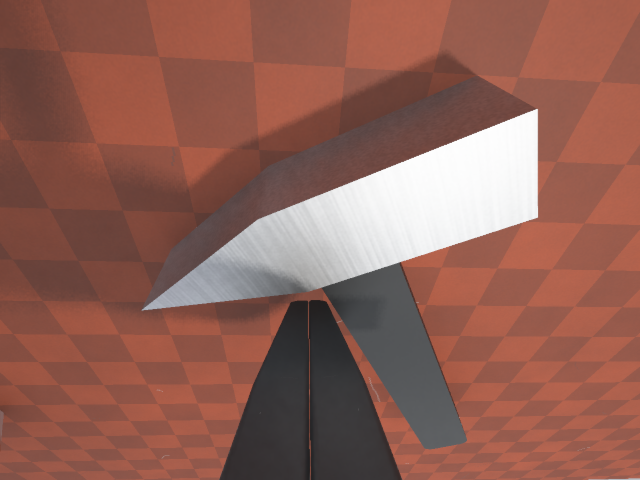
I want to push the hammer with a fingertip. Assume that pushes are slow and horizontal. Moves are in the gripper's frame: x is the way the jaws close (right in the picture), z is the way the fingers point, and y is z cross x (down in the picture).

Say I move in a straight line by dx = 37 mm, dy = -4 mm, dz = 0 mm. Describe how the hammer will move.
It slides, and turns counterclockwise by about 30° (seen from above).

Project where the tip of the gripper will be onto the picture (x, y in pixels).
[406, 295]

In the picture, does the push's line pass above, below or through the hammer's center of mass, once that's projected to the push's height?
Below it
